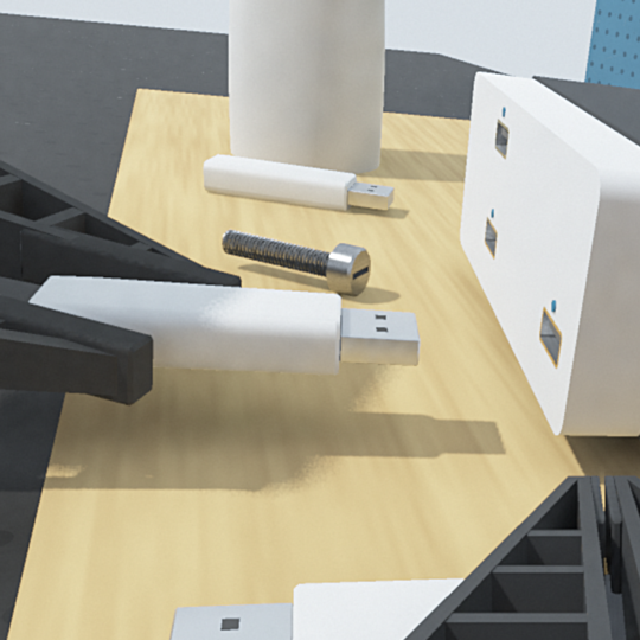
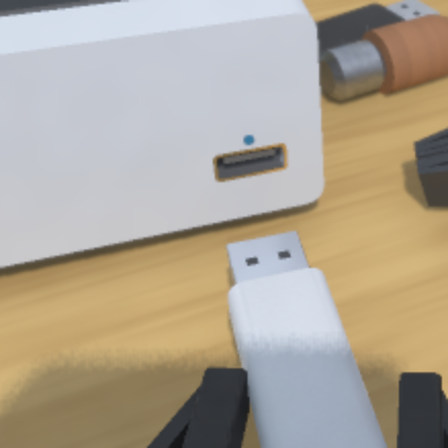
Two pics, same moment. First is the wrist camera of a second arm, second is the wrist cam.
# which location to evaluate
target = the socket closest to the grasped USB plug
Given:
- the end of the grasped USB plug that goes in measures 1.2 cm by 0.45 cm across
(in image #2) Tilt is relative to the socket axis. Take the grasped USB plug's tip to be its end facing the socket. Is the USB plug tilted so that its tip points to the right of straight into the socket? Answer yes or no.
yes

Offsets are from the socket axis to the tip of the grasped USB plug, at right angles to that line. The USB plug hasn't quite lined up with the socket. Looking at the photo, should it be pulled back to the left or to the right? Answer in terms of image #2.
It should be pulled back to the right.

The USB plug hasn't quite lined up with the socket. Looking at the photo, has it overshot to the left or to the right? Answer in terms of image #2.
It has overshot to the left.

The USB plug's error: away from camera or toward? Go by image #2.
Away from the camera.

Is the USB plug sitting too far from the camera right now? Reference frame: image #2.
Yes
